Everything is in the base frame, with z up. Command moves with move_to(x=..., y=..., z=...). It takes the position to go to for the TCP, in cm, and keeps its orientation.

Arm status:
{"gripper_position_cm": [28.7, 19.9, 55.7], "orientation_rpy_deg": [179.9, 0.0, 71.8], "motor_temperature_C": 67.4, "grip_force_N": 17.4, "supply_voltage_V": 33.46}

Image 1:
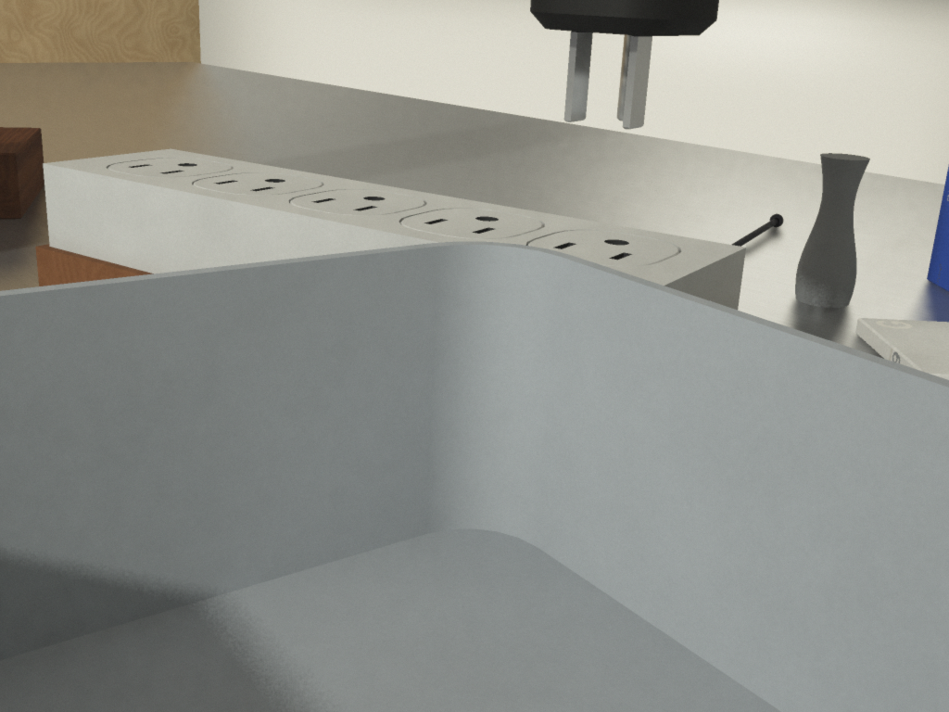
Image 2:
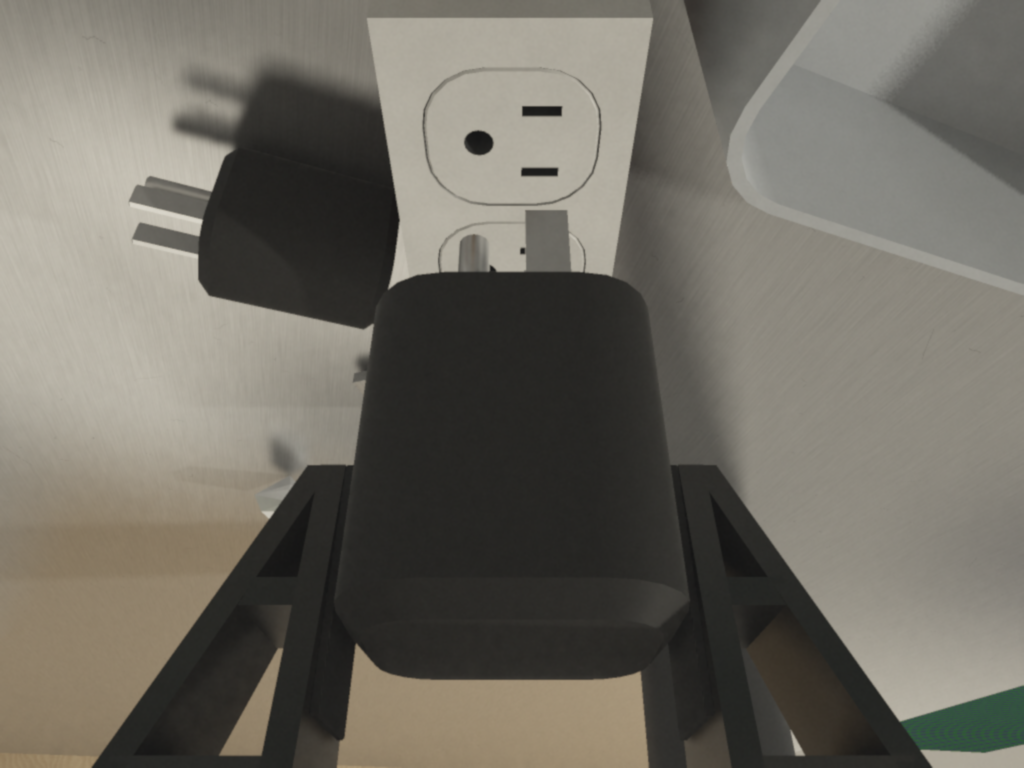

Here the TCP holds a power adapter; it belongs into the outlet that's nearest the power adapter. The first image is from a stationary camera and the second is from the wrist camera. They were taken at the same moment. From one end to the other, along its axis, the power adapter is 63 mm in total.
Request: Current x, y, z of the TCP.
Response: [28.7, 19.9, 55.7]

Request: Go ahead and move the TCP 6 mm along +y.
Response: move_to(x=28.7, y=20.5, z=55.7)
